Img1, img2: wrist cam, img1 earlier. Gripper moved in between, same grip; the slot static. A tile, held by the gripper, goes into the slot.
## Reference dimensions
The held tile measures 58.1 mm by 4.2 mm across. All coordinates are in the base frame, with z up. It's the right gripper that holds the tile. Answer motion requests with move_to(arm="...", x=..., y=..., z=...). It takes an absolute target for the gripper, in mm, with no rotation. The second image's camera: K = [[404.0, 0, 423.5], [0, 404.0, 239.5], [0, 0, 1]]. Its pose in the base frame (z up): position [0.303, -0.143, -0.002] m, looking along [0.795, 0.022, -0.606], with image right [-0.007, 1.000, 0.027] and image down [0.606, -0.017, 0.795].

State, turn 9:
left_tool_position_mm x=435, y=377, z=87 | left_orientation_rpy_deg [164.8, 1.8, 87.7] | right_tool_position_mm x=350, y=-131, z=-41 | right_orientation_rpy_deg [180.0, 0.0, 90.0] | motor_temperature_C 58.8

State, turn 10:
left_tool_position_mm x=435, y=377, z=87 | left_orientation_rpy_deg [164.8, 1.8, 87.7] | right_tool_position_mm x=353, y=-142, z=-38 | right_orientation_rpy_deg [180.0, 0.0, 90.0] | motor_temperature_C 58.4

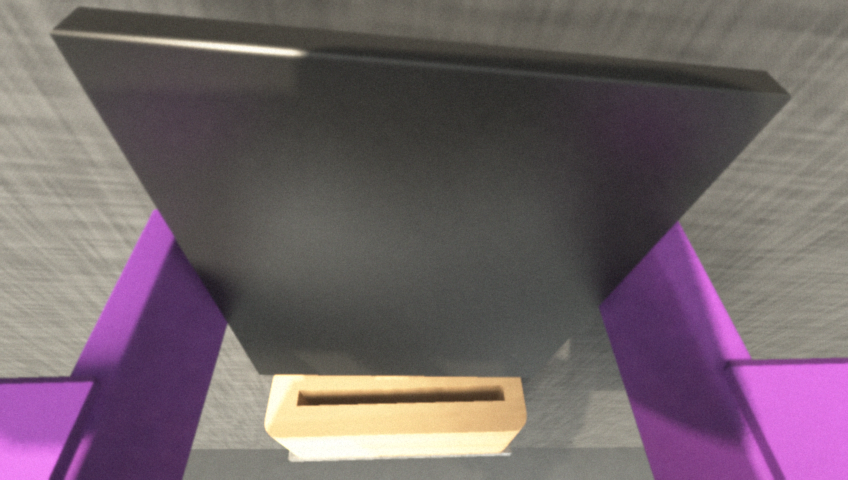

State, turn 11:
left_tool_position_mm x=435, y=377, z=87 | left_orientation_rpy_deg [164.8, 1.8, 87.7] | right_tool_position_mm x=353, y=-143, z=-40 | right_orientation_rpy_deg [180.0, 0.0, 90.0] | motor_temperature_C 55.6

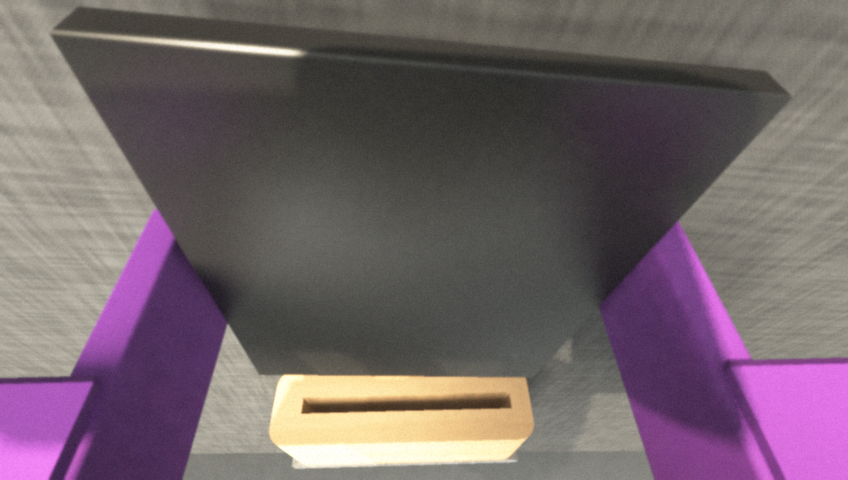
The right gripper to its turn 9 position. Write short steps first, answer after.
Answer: Now at x=353, y=-143, z=-40
Move by x=-3, y=12, z=-1
x: 353 - 3 = 350
y: -143 + 12 = -131
z: -40 - 1 = -41
So: move_to(arm="right", x=350, y=-131, z=-41)
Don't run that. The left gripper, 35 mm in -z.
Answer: move_to(arm="left", x=435, y=377, z=52)
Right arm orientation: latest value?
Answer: [180.0, 0.0, 90.0]
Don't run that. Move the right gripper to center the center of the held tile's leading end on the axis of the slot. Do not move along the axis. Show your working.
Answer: Now at x=353, y=-143, z=-40
Move by x=0, y=1, z=-1
x: 353 + 0 = 353
y: -143 + 1 = -142
z: -40 - 1 = -41
So: move_to(arm="right", x=353, y=-142, z=-41)
